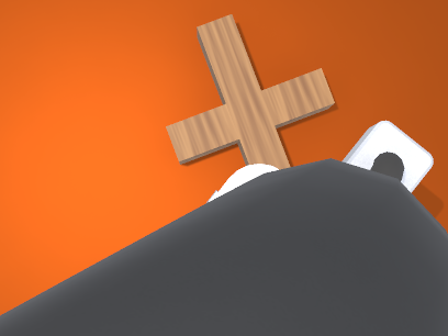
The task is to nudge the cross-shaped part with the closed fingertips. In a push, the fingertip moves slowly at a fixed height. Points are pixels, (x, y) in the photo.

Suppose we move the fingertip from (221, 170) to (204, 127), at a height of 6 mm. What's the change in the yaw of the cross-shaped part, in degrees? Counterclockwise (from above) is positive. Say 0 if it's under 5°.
-20
